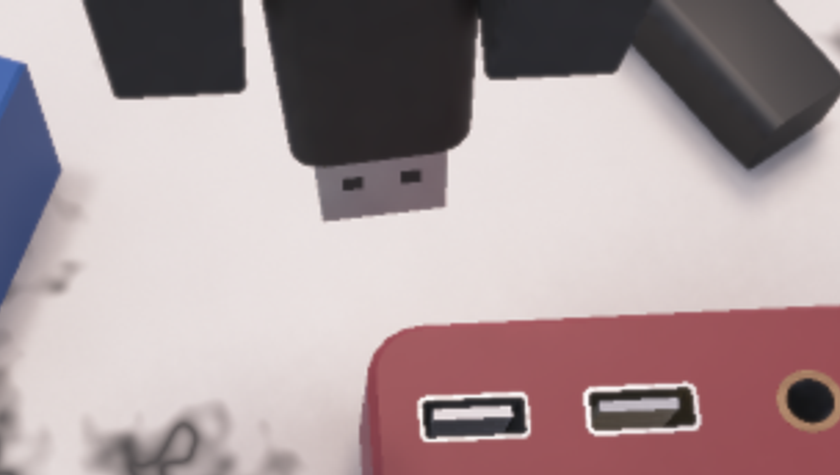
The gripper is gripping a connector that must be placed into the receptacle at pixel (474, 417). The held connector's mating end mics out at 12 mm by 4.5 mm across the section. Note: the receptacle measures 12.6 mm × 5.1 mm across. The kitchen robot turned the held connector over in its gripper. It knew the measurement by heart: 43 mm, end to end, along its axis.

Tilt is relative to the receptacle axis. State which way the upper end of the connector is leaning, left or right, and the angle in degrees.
Left, 6 degrees
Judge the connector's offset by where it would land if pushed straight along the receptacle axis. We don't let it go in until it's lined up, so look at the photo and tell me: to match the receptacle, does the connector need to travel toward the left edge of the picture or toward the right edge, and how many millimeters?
Toward the right edge, 16 mm
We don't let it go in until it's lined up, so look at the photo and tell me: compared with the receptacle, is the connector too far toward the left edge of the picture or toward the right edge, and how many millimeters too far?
Toward the left edge, 16 mm
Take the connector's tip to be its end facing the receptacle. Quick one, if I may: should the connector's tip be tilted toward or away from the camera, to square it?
Toward
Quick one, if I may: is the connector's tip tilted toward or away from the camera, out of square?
Away
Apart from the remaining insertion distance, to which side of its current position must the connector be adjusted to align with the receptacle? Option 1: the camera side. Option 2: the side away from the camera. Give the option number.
1
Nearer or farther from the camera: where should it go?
nearer
